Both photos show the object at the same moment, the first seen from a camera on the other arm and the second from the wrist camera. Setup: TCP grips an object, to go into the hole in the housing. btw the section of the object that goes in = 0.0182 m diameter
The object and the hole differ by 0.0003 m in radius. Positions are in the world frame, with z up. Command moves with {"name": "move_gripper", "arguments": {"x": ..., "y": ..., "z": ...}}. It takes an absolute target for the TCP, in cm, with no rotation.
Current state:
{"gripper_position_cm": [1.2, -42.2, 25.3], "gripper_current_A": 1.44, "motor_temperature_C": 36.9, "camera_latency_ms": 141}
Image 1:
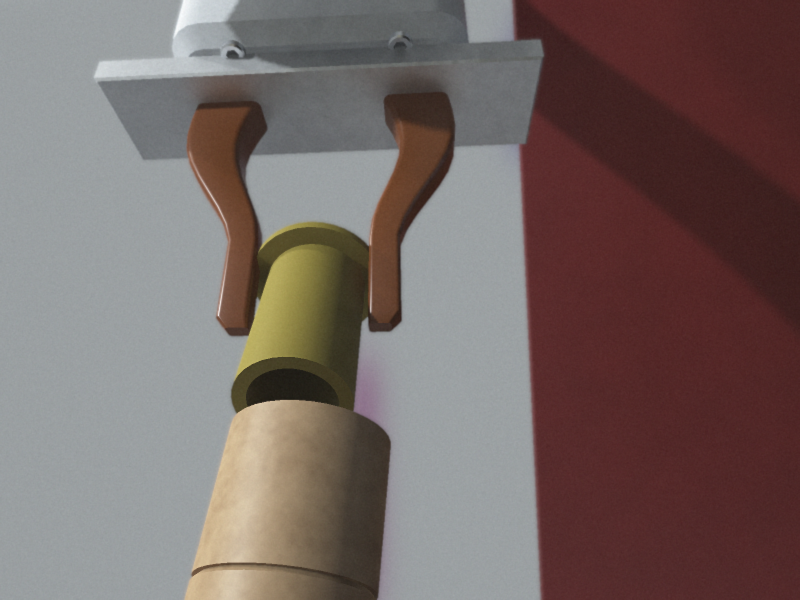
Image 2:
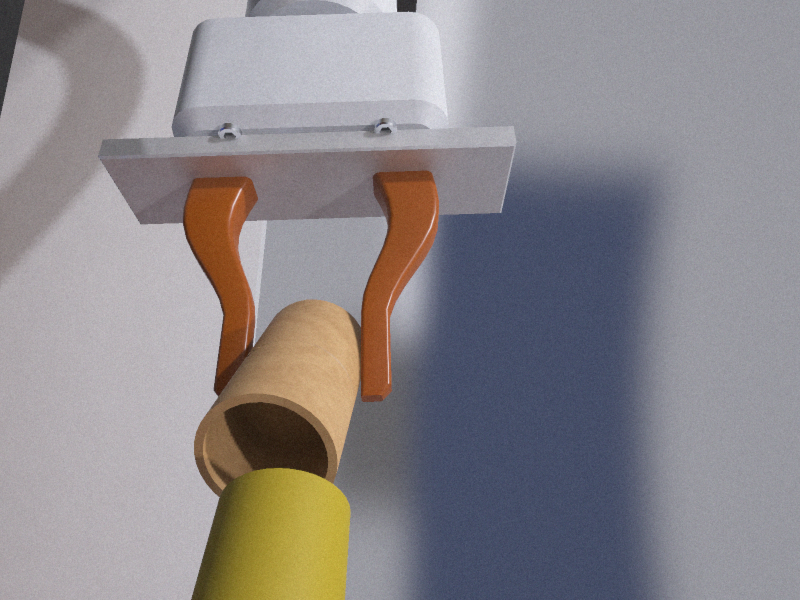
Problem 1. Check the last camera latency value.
141 ms
